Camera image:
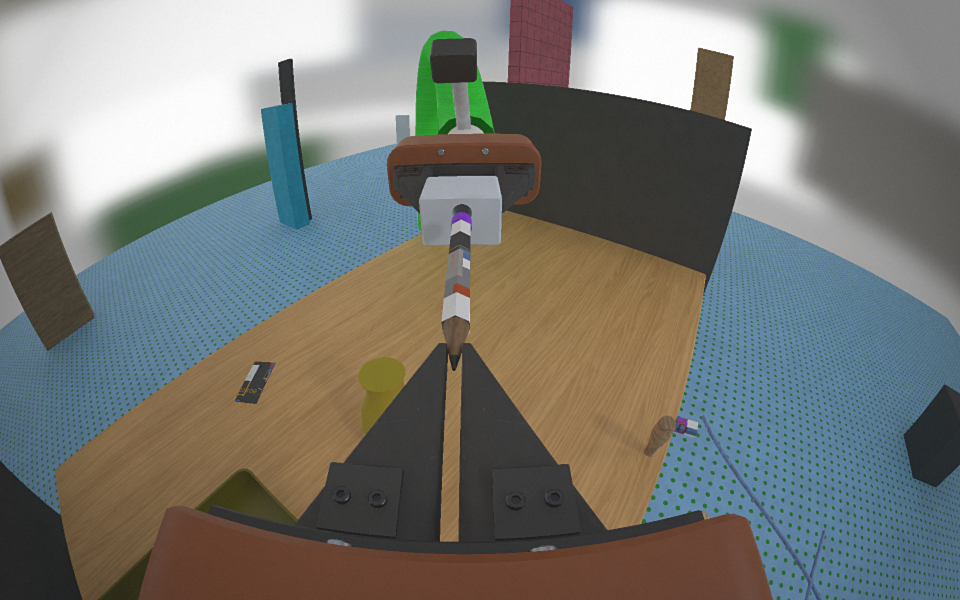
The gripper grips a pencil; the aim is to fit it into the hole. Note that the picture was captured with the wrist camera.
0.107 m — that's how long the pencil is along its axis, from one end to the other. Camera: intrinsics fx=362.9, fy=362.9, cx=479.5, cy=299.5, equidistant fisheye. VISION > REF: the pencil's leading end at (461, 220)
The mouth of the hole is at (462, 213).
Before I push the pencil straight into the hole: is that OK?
No. Shift the pencil 1.3 mm away from the camera. Then slide it straight in.
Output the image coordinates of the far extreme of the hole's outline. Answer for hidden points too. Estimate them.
(461, 222)
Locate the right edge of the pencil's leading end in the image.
(470, 221)
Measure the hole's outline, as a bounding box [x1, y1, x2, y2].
[452, 204, 472, 222]
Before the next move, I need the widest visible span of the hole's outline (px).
20
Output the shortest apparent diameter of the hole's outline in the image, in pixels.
18
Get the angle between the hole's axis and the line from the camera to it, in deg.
23.1
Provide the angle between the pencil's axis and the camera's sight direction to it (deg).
24.2
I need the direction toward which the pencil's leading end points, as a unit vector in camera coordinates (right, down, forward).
[-0.02, -0.60, 0.80]
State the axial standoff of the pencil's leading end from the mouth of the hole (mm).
13.4
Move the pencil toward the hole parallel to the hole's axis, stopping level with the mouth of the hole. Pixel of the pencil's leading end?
(462, 211)
